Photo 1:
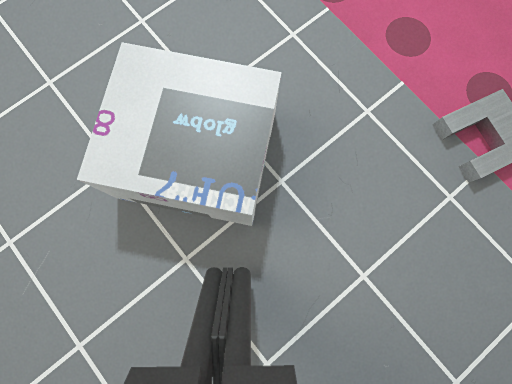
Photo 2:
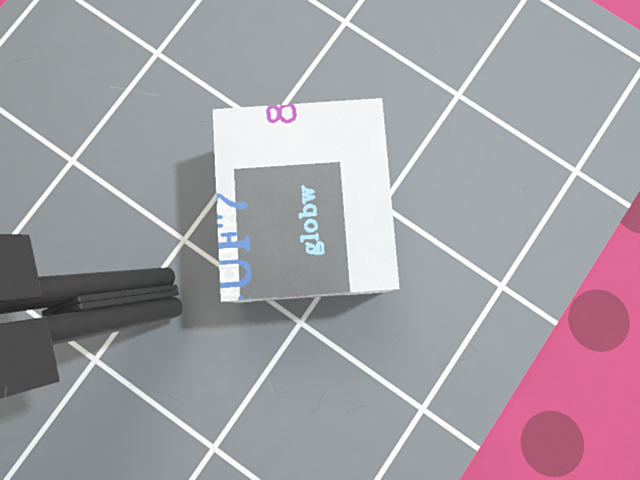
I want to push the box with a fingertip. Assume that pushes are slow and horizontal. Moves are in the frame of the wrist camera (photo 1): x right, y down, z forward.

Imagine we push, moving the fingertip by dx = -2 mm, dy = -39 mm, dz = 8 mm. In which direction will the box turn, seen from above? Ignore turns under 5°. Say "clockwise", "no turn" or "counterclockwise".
counterclockwise

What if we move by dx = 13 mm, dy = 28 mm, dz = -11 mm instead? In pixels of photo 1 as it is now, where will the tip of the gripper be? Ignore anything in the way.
[258, 365]
